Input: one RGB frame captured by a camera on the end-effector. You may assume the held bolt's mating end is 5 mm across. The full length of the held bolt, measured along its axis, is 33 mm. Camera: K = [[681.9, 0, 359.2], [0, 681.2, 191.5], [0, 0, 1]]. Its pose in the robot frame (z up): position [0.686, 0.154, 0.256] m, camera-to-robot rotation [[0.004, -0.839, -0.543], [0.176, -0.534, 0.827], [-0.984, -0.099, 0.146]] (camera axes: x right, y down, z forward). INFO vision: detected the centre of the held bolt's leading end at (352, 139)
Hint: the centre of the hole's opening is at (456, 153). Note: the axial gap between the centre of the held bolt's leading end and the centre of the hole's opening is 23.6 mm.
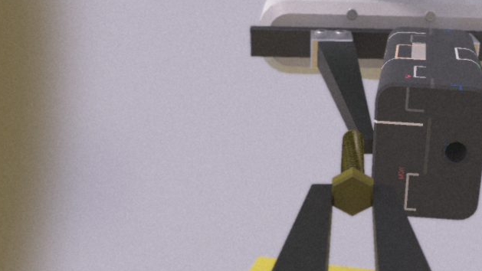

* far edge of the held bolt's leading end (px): (352, 149)
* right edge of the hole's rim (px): (467, 154)
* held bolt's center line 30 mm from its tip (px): (352, 189)
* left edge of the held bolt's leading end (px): (342, 139)
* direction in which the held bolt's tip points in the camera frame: [-0.01, -0.39, 0.92]
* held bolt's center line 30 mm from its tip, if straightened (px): (338, 195)
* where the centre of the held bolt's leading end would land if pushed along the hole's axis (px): (361, 107)
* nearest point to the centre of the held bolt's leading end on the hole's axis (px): (460, 191)
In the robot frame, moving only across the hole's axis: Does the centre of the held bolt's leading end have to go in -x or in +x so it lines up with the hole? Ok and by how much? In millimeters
-x, 11.9 mm
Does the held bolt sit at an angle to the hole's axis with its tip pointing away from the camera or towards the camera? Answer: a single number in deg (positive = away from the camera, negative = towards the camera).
2
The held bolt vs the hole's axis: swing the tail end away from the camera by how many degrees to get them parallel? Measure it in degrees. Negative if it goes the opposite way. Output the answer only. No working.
2
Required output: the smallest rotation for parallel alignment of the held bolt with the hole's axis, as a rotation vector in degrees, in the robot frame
[-5, 0, -2]
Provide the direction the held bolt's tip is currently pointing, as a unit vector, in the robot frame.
[-0.17, 0.97, 0.18]
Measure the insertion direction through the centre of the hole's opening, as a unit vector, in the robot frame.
[-0.13, 0.99, 0.09]
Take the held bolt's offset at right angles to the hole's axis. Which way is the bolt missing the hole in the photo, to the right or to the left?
It's missing it to the left.
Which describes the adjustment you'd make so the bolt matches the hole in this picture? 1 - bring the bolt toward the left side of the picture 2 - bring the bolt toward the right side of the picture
2
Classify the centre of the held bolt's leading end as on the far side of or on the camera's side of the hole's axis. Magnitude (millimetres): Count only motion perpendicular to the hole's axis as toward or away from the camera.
camera's side, 11.8 mm
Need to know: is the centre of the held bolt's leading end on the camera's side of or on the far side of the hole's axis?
camera's side
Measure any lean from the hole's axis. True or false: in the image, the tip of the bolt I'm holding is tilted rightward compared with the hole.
False
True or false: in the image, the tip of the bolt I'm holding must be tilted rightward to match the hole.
True
